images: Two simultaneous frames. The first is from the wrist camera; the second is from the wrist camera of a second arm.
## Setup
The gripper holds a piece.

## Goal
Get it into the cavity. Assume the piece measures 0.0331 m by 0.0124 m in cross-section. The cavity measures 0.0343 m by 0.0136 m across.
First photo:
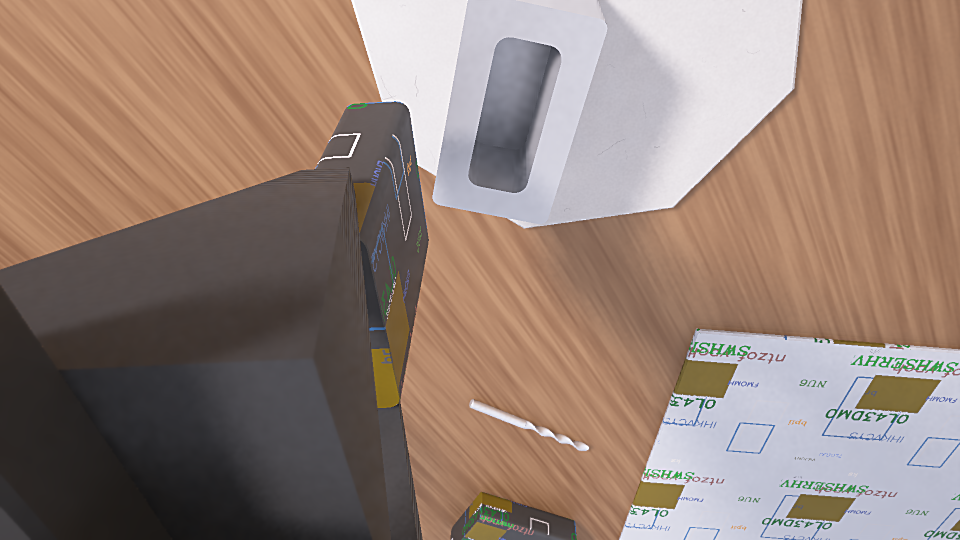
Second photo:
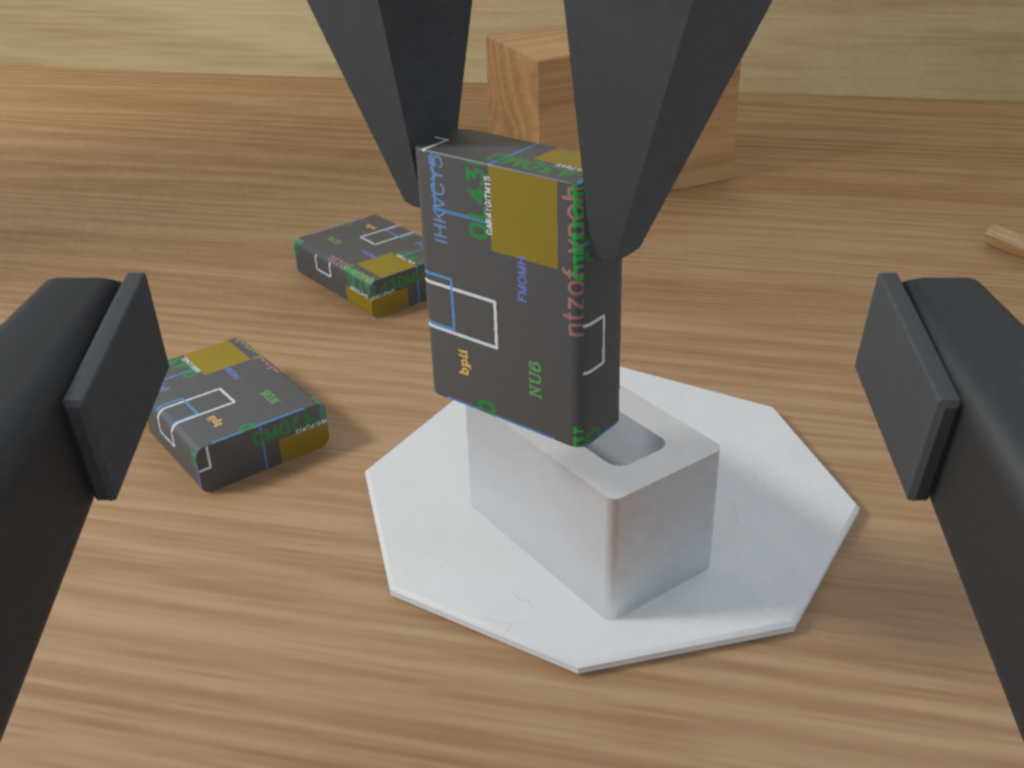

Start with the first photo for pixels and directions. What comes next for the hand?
Twist the piece 16° clockwise, as seen from its back end. Move the piece 23 mm right and 10 mm towards the camera. Then guide it straight in.
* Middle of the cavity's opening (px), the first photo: x=512, y=121
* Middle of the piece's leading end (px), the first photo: x=389, y=181
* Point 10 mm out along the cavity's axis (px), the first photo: x=511, y=142
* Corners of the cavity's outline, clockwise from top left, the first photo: x=497, y=34, x=565, y=48, x=524, y=195, x=465, y=183
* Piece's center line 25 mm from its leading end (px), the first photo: x=367, y=254
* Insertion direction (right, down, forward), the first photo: [0.04, -0.61, 0.79]
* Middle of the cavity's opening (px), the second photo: x=586, y=418
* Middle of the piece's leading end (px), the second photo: x=523, y=404
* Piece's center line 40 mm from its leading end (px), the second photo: x=517, y=180
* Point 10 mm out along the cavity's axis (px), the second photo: x=587, y=374
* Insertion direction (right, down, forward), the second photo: [0.02, 0.86, 0.51]
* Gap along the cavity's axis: 17 mm
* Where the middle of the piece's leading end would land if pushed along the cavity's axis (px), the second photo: x=525, y=483
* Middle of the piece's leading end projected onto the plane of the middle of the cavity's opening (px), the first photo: x=400, y=143
